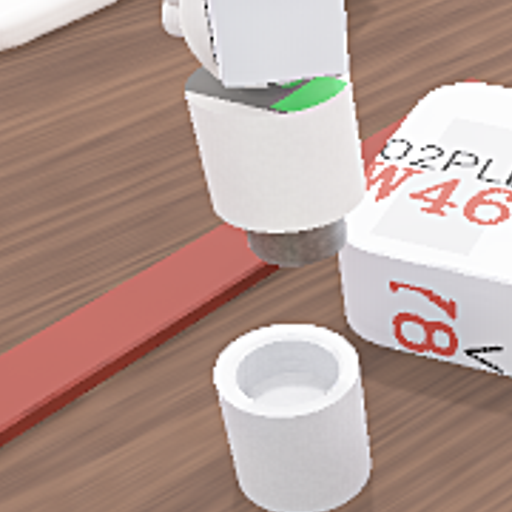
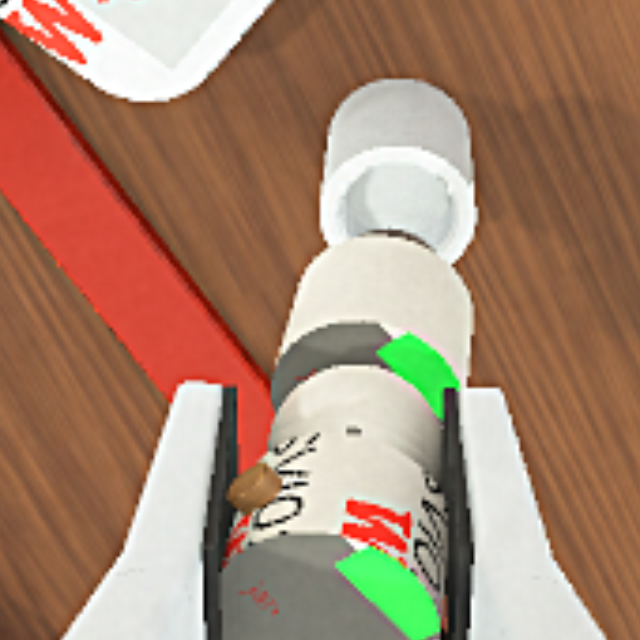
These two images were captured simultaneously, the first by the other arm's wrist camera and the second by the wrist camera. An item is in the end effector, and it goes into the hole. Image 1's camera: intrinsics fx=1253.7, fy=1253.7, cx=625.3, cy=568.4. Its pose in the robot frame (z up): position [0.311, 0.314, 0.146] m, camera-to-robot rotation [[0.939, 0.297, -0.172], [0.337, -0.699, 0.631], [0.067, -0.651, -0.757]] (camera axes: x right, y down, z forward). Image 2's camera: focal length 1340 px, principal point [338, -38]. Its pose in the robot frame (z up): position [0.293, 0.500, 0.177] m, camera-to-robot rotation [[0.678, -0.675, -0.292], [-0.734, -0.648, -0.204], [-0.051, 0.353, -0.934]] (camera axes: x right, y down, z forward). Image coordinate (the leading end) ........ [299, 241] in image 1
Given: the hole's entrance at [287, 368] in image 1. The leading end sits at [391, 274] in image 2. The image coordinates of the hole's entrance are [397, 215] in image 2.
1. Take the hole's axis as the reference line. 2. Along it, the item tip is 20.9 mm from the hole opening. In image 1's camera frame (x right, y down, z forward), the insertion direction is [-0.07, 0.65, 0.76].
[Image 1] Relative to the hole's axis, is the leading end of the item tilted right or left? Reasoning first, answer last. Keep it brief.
Leading end at [299, 241]
20 mm back along its center line: [271, 100]
If it were straight, that would be at [278, 106]
The difference has a component of 5.7 px left
At about 8.16 px/mm, that's 5.7 / 8.16 = 0.7 mm
Its rear end leans asin(0.7 / 20) = 2° that way, so its leading end points right
So: right
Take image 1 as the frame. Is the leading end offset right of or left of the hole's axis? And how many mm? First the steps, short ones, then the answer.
Leading end at [299, 241], hole at [287, 368]
Gap along the axis ≈ 20.9 mm
Pushed straight in, it lands at [317, 359]
Its miss has a component of 31.4 px right
Scale that way ≈ 6.87 px/mm
Offset = 31.4 / 6.87 = 4.6 mm
So: right, 4.6 mm
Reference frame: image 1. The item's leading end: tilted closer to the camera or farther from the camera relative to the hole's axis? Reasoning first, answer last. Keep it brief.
If it were straight, the item would be seen about 55° from end-on
It's seen about 61° from end-on
Its rear end leans 61 - 55 = 6° farther from the camera, so its leading end points closer to the camera
So: closer
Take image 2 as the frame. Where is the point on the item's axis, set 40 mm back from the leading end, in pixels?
[342, 531]
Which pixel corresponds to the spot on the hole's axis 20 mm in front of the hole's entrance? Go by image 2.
[395, 303]
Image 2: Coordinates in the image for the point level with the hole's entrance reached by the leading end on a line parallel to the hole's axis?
[393, 184]
